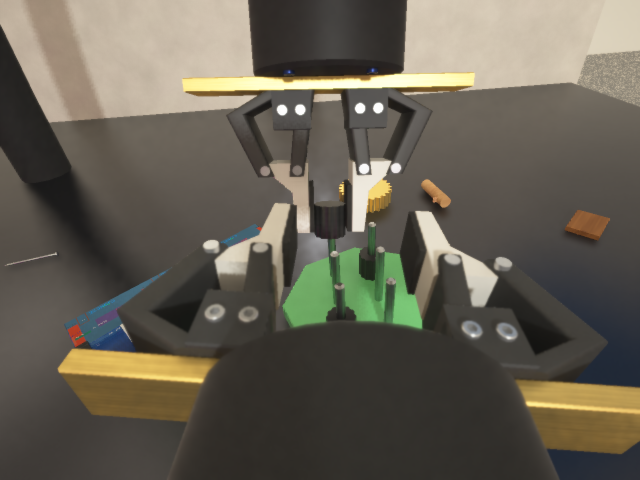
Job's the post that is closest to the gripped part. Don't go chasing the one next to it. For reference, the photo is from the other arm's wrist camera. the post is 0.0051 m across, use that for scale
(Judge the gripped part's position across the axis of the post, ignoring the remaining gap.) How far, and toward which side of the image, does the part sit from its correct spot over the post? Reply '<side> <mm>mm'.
left 2mm

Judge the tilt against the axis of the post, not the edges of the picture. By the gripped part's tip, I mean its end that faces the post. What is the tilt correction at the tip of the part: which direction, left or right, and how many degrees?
Right, 3°

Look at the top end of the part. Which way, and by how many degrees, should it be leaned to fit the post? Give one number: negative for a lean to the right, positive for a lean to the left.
+3°

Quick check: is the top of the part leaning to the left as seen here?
No.

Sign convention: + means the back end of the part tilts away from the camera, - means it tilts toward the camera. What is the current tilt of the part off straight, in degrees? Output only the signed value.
+18

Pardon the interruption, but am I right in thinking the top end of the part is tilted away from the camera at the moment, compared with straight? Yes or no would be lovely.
Yes

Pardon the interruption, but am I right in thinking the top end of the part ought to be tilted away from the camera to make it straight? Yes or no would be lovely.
No
